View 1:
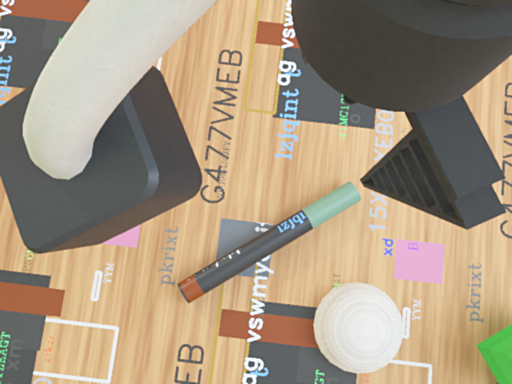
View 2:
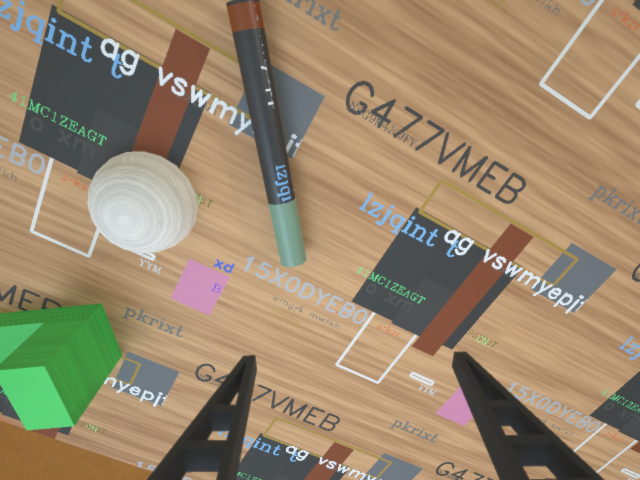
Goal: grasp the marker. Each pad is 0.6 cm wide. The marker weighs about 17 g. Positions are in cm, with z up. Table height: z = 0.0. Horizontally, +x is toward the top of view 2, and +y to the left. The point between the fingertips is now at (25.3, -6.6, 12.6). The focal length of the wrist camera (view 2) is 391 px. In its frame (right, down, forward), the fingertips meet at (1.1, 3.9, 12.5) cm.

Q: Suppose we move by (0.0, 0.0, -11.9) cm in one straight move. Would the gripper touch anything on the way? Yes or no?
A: Yes

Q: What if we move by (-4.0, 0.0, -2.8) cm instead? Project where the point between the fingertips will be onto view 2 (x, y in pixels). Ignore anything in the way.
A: (345, 390)

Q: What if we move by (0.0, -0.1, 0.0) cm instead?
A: (358, 360)

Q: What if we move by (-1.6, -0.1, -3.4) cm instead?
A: (349, 336)
